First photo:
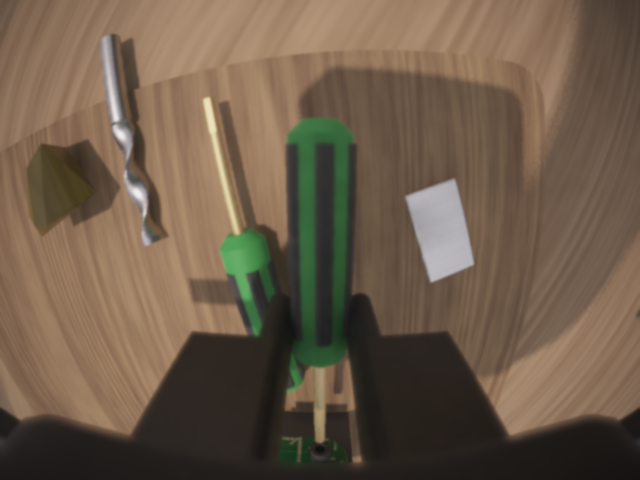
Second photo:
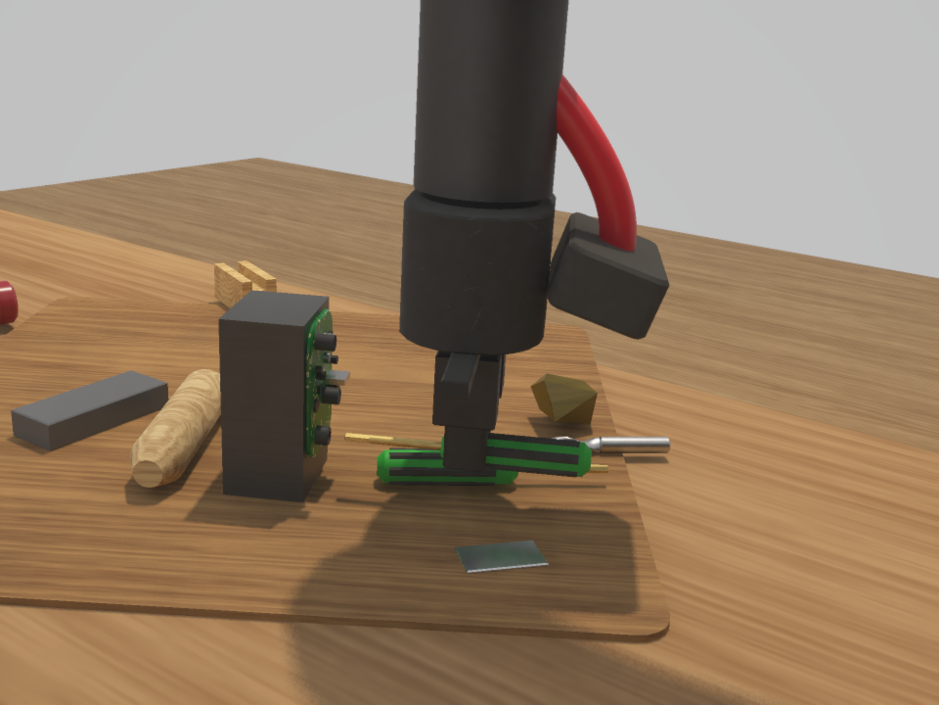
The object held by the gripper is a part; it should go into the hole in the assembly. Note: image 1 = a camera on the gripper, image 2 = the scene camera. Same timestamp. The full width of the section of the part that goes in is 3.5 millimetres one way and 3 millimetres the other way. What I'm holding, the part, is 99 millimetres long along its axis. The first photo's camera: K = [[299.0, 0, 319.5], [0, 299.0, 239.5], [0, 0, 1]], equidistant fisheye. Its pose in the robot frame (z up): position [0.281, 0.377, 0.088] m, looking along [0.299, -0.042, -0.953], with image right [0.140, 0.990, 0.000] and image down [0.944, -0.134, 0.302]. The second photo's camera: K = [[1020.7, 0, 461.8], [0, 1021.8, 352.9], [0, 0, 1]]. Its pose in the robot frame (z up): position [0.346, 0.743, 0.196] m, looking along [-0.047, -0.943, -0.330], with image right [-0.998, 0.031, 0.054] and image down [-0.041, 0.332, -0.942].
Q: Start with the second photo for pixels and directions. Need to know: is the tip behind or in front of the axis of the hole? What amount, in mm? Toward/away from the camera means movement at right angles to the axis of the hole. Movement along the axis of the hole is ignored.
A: behind, 0.1 mm
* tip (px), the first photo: (319, 439)
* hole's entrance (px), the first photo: (320, 448)
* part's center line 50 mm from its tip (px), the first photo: (319, 326)
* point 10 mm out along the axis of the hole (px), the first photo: (320, 434)
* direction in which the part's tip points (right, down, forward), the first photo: [0.00, 0.95, 0.30]
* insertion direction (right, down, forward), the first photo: [0.00, 0.95, 0.30]
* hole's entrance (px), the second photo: (329, 436)
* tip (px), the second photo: (345, 436)
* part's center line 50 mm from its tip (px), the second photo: (468, 448)
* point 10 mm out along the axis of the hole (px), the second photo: (353, 438)
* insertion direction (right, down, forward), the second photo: [-0.99, -0.09, 0.09]
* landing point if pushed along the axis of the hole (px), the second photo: (329, 435)
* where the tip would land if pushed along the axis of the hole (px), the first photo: (319, 449)
